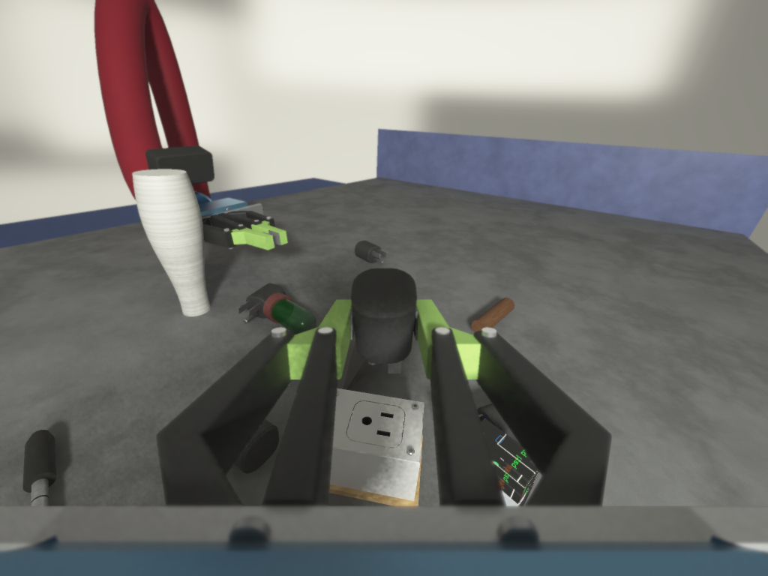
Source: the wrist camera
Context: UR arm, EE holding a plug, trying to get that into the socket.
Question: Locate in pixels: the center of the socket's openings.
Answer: (376, 422)
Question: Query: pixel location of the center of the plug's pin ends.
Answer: (384, 361)
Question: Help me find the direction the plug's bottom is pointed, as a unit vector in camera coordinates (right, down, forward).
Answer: [0.00, 0.71, 0.71]
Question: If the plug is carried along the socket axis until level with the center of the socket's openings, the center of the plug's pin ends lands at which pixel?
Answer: (380, 422)
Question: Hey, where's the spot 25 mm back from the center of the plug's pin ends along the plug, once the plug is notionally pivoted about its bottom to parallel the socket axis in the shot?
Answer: (386, 321)
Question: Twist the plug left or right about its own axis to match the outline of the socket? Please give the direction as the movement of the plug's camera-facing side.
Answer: left
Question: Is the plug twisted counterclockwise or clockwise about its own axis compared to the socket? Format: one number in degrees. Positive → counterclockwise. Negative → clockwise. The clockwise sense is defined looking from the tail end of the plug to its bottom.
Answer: 10
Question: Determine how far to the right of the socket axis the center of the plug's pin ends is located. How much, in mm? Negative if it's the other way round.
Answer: 2
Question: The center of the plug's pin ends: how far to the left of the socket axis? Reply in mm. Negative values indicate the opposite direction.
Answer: -2
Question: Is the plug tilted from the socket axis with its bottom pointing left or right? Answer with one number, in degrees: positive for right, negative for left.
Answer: 2
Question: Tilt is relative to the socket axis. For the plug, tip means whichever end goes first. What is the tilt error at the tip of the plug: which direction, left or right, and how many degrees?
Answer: Right, 2°
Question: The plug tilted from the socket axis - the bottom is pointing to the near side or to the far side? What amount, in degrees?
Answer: 17° to the far side
